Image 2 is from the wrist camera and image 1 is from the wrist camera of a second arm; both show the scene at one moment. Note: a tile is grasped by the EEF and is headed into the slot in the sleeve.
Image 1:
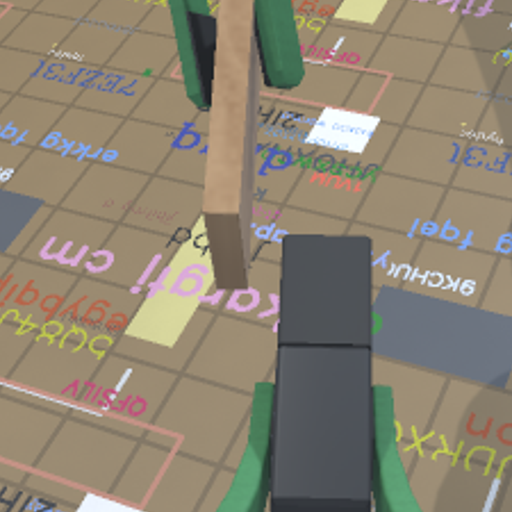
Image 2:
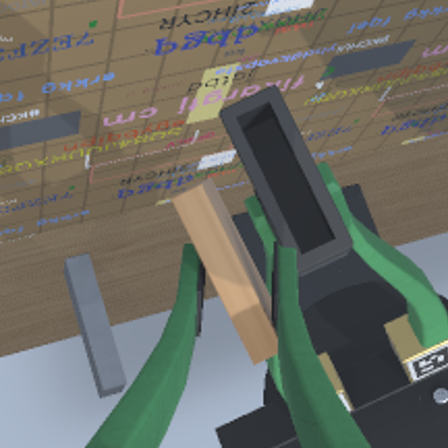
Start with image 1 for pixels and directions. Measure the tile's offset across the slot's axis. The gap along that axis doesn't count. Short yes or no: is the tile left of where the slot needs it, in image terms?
Yes
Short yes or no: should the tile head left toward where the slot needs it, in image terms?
No
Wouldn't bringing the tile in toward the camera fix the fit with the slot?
No
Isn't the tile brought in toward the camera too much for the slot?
Yes
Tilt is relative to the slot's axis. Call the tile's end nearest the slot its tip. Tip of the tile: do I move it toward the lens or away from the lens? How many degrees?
Toward the lens, 9°
